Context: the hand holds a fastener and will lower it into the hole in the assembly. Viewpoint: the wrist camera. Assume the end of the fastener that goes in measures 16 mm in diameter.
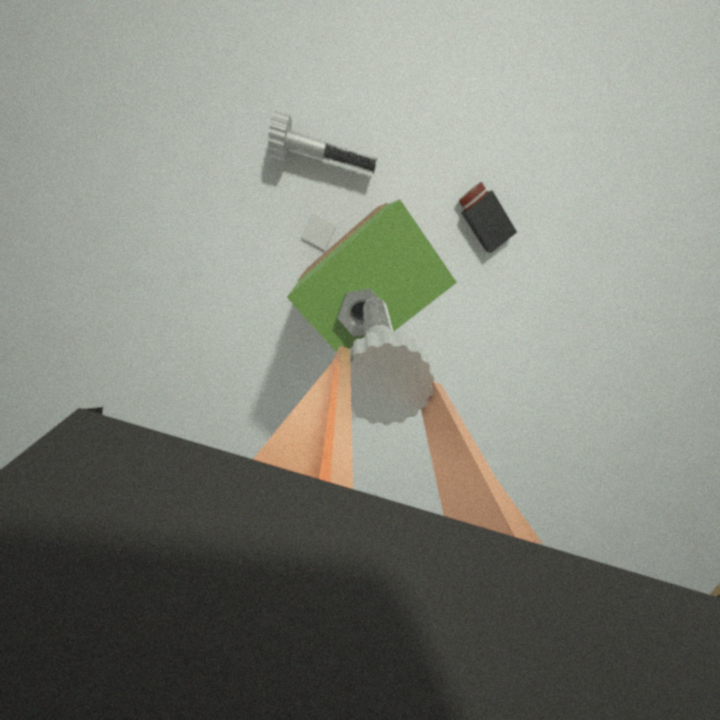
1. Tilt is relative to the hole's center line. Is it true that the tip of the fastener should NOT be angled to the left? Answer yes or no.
no

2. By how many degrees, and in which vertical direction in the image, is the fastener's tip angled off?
4.6° up

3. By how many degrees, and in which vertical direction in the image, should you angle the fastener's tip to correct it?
4.6° down

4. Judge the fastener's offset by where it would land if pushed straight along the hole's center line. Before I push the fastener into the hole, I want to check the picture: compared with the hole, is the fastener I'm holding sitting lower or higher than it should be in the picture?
higher

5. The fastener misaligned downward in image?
No

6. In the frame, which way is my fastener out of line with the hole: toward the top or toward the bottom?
top

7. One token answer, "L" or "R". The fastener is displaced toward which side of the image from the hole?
R

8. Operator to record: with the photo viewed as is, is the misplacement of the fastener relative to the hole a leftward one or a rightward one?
Rightward
